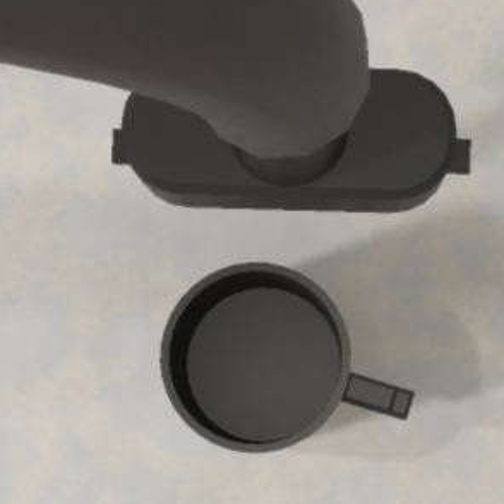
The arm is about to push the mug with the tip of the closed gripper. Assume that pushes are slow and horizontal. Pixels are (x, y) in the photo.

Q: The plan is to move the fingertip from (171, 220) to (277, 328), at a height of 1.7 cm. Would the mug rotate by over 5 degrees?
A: Yes.
